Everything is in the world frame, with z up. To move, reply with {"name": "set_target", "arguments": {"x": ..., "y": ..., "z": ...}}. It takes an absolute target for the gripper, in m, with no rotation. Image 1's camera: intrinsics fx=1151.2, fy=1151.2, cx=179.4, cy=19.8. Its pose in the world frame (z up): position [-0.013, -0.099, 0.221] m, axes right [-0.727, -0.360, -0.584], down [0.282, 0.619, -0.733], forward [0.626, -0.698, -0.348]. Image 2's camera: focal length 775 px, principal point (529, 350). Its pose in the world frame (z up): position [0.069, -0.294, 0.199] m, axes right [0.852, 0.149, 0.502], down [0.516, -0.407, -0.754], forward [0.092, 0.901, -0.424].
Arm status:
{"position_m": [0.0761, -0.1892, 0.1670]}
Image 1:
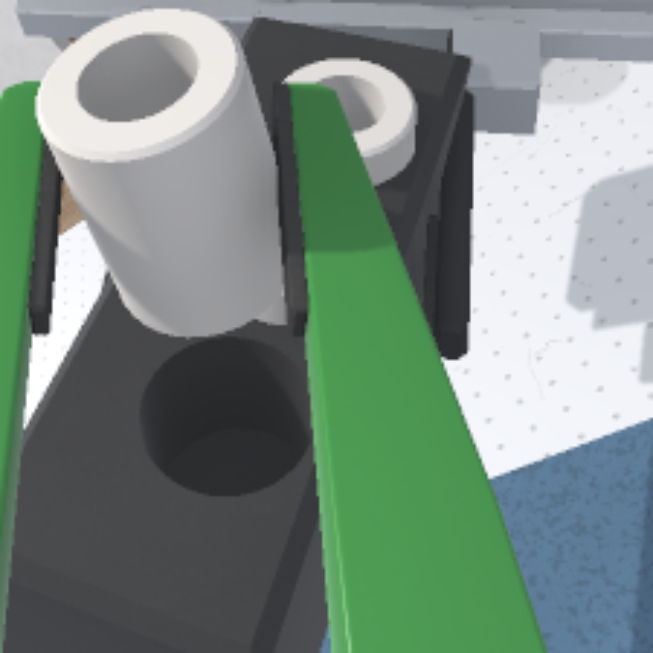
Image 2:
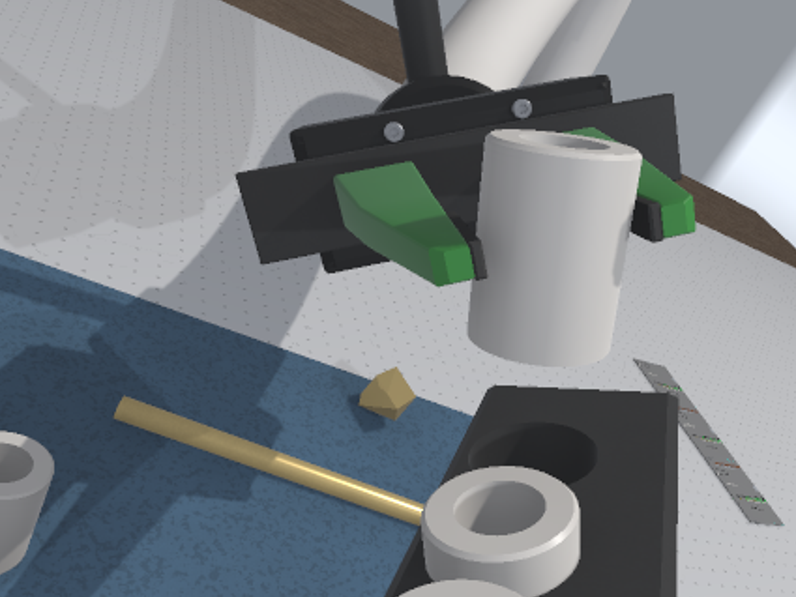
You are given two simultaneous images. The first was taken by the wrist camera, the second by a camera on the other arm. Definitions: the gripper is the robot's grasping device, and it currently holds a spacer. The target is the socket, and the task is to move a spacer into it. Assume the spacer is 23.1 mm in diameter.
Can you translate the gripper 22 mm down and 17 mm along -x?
{"name": "set_target", "arguments": {"x": 0.0591, "y": -0.1892, "z": 0.1450}}
